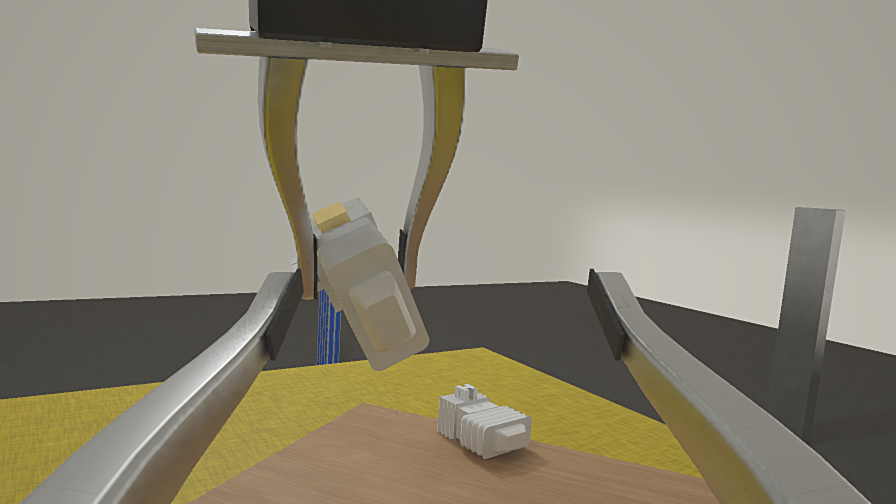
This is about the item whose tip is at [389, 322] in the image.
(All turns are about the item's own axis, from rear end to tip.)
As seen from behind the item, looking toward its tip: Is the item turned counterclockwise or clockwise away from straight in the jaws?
Clockwise
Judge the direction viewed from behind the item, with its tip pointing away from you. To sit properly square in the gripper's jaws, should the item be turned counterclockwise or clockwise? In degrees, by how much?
24° counterclockwise
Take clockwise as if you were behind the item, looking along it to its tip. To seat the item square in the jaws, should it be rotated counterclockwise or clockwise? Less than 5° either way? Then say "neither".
Counterclockwise
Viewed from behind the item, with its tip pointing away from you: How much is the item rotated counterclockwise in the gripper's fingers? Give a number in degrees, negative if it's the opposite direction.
-24
